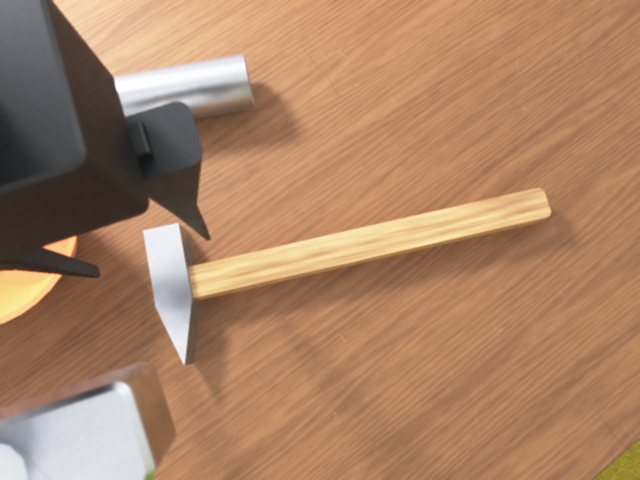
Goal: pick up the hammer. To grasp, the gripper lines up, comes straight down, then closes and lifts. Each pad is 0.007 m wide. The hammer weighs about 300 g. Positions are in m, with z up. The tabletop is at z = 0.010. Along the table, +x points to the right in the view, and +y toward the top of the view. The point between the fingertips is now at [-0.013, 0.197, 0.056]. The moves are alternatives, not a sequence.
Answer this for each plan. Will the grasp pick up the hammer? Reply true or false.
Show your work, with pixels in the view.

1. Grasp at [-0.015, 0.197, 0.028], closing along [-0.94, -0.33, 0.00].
Open fingertips: [116, 277] and [213, 245]
Their height above the table: 0.018 m
Way in: clear.
The fingers overlap it by 0.004 m from their tips.
Width at the pads: 0.022 m
Once gripped, the pads press on it about 5° from head-on.
Weight: about 300 g
Center of mass: [205, 276], 0.023 m horizontally from the middle of where it's gripped
The pads can hold that.
Answer: true

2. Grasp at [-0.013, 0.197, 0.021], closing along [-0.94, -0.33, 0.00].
Open fingertips: [124, 278] and [218, 246]
Their height above the table: 0.011 m
Way in: clear.
The fingers overlap it by 0.011 m from their tips.
Width at the pads: 0.022 m
Once gripped, the pads press on it about 5° from head-on.
Weight: about 300 g
Center of mass: [205, 276], 0.023 m horizontally from the middle of where it's gripped
The pads can hold that.
Answer: true

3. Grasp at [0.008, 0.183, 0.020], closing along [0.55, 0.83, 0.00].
Open fingertips: [174, 325] and [232, 244]
Their height above the table: 0.010 m
Way in: a finger hits the hammer at [171, 328].
Answer: false
